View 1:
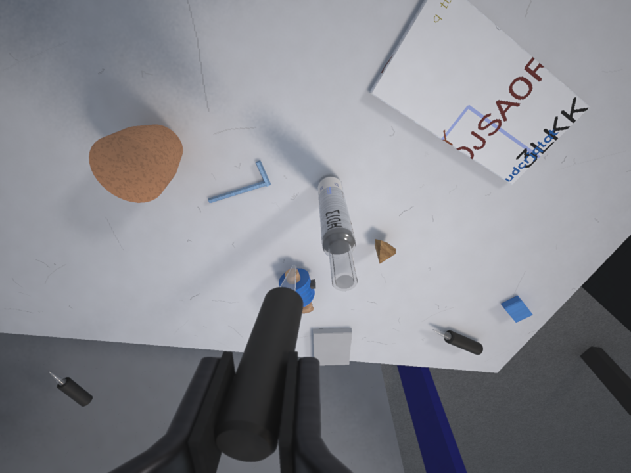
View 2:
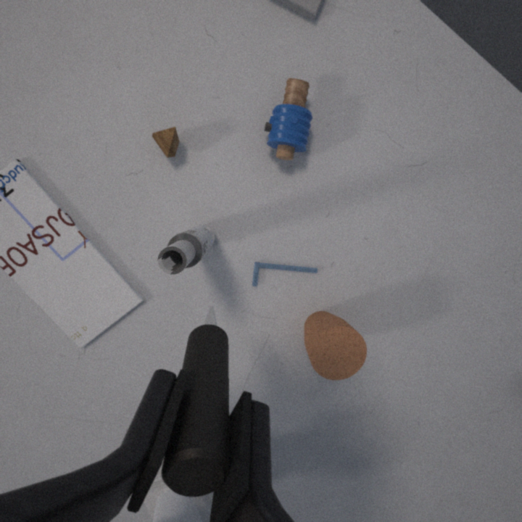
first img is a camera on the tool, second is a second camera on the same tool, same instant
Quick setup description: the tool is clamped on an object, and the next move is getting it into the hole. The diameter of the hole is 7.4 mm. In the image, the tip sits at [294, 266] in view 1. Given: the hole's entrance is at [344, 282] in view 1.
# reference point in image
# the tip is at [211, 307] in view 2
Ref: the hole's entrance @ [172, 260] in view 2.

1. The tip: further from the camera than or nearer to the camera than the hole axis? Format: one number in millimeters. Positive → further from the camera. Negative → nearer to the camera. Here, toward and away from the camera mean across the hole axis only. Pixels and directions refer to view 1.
-11.0
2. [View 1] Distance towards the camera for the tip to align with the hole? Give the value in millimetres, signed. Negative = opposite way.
-11.0
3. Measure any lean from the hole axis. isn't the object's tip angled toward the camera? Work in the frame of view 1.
no
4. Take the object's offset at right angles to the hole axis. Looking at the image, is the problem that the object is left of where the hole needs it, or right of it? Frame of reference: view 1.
It's left of it.
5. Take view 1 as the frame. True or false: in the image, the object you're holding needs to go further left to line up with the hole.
False
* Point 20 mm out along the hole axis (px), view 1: [351, 324]
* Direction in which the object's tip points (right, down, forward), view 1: [0.09, -0.44, 0.89]
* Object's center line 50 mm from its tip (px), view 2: [200, 427]
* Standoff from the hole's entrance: 1.8 mm
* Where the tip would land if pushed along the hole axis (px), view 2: [212, 305]
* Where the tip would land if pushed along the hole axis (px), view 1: [294, 263]
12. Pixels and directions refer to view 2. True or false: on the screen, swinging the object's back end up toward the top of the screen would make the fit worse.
False
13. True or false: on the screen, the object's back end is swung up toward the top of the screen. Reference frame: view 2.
False
